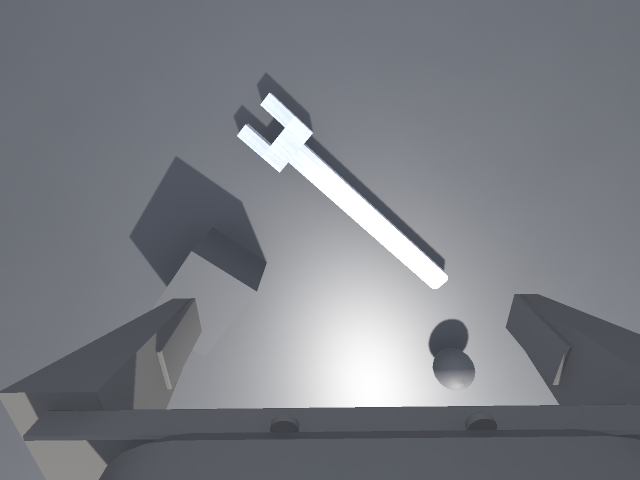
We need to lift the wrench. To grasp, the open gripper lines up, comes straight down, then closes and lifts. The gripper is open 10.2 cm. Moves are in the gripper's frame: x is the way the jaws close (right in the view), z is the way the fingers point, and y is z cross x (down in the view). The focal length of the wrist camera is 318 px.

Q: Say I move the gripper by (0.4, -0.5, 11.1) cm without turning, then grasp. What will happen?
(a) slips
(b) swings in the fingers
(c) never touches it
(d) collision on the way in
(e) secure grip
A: e

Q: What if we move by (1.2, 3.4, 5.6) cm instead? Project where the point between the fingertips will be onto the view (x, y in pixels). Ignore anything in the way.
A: (364, 301)

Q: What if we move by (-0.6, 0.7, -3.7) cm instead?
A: (341, 436)

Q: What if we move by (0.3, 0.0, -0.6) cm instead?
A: (366, 323)

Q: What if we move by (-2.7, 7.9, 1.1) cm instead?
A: (288, 443)

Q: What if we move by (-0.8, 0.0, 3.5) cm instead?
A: (326, 263)

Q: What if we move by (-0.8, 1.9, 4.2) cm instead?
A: (327, 293)

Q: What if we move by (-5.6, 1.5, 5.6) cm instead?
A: (233, 272)

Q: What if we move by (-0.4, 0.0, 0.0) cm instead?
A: (341, 312)
